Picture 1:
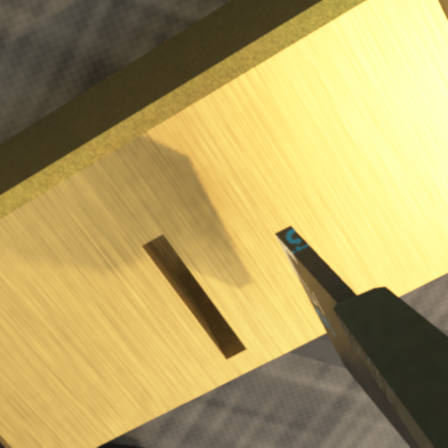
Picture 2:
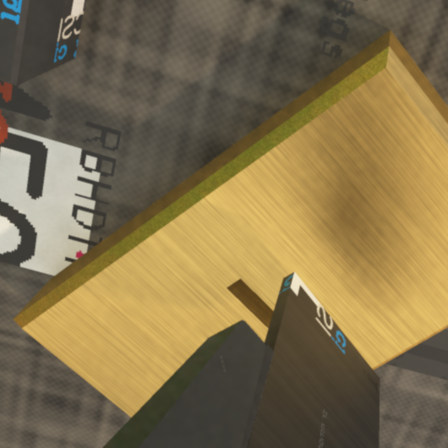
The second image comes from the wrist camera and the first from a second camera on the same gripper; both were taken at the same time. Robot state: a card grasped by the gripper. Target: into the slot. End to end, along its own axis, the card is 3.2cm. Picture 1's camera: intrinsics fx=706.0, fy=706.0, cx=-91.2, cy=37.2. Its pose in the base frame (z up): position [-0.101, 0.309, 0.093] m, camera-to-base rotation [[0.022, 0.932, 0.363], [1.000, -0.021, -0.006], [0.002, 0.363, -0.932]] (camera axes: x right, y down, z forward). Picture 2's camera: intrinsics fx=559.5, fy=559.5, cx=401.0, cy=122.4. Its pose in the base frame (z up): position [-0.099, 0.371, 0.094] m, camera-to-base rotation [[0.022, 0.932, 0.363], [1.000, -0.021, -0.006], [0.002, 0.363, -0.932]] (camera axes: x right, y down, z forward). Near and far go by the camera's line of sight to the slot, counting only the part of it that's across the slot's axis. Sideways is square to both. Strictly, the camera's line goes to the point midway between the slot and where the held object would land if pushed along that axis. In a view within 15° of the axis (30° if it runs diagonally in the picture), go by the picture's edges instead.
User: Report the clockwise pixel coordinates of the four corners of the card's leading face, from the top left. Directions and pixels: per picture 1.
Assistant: [273, 232], [289, 224], [358, 358], [343, 365]
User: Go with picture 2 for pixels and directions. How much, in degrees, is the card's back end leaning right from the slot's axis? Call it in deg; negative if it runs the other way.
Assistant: 1
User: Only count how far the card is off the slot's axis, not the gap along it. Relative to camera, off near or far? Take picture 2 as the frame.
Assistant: Near
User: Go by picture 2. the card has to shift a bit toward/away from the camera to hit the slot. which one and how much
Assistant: away, 10.5 mm
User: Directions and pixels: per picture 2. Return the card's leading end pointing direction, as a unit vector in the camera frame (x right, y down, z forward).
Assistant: [-0.03, -0.32, 0.95]
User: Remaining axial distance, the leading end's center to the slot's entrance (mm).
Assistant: 9.0 mm
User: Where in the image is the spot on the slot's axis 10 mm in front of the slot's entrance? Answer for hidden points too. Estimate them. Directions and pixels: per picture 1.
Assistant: [225, 354]
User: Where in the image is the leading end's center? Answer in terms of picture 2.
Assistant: [333, 329]
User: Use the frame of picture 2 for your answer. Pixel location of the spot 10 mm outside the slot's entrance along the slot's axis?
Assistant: [269, 374]
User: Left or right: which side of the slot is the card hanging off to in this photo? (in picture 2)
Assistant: right
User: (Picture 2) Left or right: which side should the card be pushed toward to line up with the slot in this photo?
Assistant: left
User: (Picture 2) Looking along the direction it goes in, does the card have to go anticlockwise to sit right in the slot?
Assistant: Yes
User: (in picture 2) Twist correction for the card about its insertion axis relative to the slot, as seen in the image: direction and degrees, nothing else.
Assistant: counterclockwise 5°
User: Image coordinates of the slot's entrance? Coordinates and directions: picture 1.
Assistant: [196, 299]
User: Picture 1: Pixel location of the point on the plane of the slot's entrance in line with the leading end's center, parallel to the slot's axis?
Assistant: [282, 251]
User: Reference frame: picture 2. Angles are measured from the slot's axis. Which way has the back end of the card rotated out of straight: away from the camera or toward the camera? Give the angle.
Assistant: Toward the camera, 3°
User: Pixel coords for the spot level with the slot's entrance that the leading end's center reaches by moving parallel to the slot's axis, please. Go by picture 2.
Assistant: [339, 292]
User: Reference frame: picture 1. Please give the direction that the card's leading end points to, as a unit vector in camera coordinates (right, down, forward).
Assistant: [-0.03, -0.32, 0.95]
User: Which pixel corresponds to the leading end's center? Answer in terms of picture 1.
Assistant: [317, 298]
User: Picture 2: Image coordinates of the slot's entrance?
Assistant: [281, 330]
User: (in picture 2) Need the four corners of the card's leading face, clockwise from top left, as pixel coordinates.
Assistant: [283, 277], [294, 270], [379, 377], [369, 382]
